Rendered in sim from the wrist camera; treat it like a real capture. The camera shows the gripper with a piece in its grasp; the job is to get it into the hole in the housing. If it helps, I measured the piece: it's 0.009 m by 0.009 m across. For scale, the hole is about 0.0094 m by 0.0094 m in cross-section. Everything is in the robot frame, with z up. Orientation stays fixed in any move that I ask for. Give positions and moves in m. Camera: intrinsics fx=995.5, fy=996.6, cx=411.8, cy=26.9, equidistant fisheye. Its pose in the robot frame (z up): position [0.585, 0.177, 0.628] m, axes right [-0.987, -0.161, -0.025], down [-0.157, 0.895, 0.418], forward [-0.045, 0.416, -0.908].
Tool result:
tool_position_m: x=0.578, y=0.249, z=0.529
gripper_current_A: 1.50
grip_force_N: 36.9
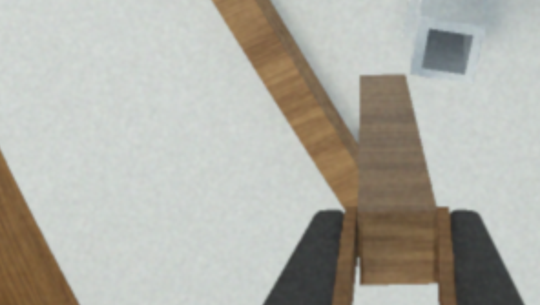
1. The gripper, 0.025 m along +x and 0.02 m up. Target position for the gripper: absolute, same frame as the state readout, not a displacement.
x=0.603, y=0.249, z=0.549
